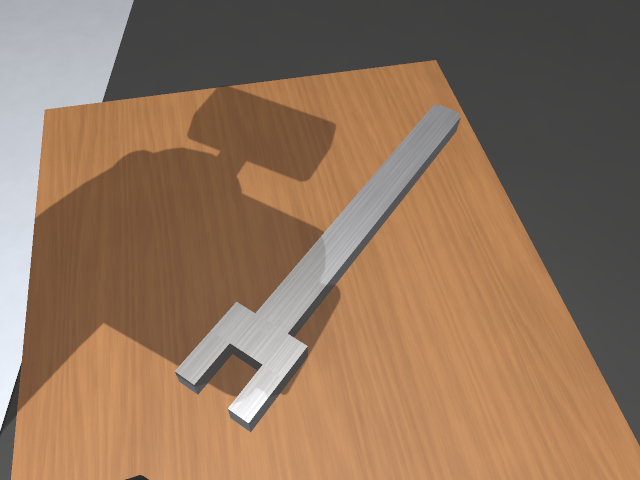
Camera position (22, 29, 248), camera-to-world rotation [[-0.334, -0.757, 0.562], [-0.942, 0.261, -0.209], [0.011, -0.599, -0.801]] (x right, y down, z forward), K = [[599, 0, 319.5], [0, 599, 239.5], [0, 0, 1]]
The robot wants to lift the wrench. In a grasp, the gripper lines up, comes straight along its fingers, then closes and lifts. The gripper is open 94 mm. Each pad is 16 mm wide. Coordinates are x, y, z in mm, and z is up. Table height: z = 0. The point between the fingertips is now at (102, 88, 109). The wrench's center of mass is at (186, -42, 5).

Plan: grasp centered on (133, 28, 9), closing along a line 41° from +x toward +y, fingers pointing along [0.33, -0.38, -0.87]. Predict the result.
It swings in the fingers, since they grip too far from its center of mass.
